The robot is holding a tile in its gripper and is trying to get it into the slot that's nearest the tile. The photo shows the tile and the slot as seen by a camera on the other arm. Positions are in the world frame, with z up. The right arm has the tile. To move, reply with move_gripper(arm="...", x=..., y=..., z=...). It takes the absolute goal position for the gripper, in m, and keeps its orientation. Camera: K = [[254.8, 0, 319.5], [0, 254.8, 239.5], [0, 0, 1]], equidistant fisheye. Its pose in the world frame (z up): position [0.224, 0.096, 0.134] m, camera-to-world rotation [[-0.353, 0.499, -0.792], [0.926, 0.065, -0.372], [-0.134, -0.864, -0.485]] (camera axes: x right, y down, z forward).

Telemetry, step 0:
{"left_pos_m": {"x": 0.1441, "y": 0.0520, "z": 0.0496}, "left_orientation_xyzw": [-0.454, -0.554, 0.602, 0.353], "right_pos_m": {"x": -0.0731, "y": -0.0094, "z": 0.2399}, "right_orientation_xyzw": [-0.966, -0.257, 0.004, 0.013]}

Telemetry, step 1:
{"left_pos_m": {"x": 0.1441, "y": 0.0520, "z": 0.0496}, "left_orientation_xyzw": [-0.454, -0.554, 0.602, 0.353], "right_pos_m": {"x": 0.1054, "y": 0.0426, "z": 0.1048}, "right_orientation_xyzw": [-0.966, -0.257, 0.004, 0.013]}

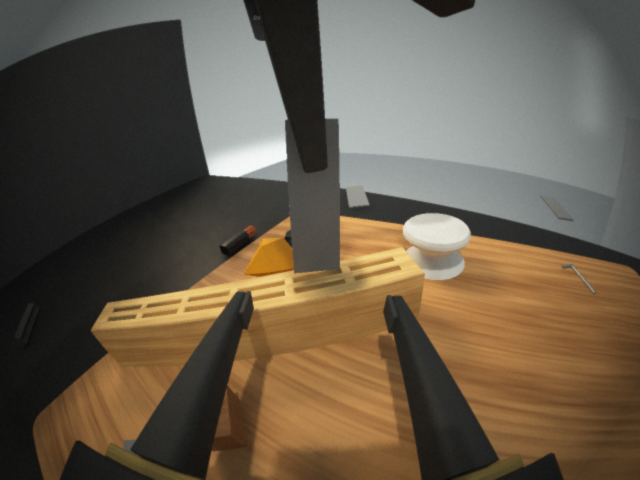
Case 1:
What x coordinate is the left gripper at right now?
0.1441
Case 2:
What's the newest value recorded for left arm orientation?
[-0.454, -0.554, 0.602, 0.353]
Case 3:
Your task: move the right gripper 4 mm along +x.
move_gripper(arm="right", x=0.1094, y=0.0426, z=0.1048)
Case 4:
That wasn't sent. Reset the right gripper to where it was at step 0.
move_gripper(arm="right", x=-0.0731, y=-0.0094, z=0.2399)
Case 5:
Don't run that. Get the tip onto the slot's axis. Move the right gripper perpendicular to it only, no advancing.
move_gripper(arm="right", x=0.1076, y=0.0433, z=0.1048)
